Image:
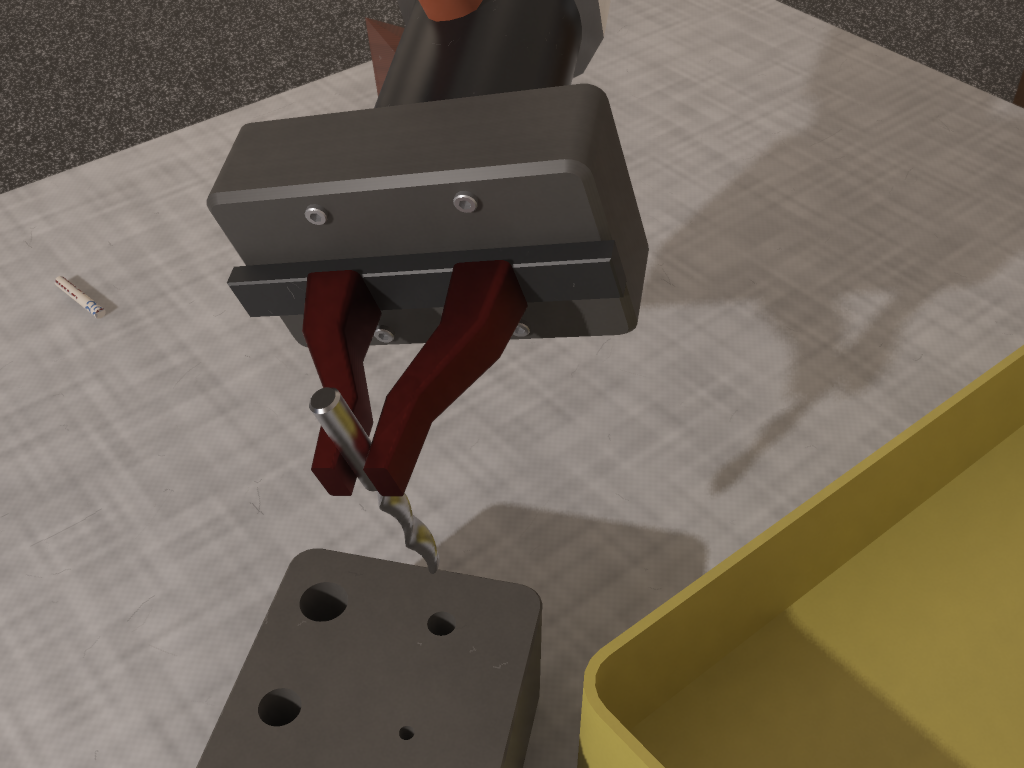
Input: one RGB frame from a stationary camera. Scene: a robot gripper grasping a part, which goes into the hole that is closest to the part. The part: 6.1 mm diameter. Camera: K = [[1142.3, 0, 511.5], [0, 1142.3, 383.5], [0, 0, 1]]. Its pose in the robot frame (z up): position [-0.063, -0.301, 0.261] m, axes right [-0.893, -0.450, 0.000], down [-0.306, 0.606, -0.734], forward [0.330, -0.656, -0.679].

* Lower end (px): (433,561)
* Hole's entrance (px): (441,623)
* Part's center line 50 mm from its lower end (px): (345,432)
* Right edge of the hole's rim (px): (456,622)
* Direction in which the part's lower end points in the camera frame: [0.28, 0.61, 0.74]
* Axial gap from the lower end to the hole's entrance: 22.4 mm
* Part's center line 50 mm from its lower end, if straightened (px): (421,398)
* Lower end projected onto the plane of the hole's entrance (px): (437,621)

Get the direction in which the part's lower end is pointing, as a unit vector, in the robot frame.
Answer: [-0.19, -0.25, -0.95]

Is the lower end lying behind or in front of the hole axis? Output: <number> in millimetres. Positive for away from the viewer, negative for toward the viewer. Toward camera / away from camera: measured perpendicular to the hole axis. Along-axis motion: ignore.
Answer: 0.6

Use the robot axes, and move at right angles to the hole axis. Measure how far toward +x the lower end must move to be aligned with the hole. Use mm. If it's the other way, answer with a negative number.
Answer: -1.0

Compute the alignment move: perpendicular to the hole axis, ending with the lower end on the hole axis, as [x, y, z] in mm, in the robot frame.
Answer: [-1.0, 0.0, 0.0]

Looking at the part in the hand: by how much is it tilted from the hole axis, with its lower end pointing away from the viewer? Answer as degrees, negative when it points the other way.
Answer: 6.3

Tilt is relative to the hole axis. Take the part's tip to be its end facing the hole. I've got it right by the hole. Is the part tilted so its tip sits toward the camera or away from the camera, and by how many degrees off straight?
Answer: Tip away from the camera, 6.3°

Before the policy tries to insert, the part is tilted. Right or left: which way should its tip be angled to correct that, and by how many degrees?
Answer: Left, 17.0 degrees

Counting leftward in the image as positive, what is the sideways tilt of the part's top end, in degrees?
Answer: 17.0°

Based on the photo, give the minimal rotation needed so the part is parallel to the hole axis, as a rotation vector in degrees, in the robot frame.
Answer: [14, -11, 0]
